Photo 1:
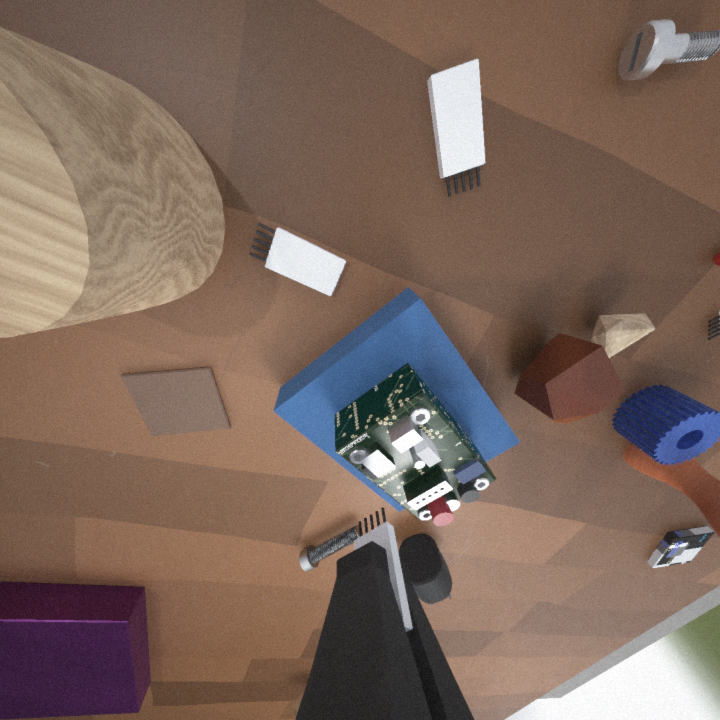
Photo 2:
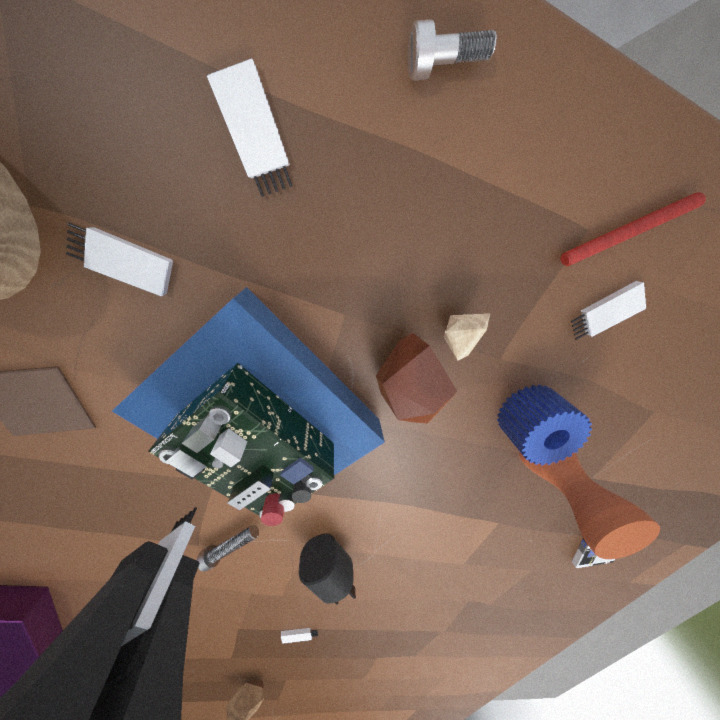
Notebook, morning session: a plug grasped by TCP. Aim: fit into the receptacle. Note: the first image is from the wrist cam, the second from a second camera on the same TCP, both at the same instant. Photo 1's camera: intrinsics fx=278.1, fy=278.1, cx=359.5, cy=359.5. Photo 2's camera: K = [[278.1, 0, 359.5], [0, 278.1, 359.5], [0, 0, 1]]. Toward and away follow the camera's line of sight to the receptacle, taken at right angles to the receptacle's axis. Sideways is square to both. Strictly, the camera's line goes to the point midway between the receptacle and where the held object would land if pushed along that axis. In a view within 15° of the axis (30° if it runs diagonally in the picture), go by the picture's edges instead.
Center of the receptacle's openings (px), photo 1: [429, 496]
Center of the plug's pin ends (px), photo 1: [371, 515]
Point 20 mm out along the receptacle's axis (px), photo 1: [452, 558]
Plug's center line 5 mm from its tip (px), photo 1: [372, 529]
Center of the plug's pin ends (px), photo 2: [186, 515]
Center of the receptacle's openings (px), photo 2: [248, 496]
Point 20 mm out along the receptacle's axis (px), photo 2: [230, 558]
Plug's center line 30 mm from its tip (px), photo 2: [129, 631]
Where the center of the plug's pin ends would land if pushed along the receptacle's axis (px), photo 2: [189, 509]
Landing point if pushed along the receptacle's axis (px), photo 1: [370, 509]
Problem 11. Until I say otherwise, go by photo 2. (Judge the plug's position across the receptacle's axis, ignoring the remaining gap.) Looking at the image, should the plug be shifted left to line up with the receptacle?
No
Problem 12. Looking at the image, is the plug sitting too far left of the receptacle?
Yes
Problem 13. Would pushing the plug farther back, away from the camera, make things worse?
Yes
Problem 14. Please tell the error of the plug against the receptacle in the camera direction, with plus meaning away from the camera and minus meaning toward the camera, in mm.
+12.9 mm
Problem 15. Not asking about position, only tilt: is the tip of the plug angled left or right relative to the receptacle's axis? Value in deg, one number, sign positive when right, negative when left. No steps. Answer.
0
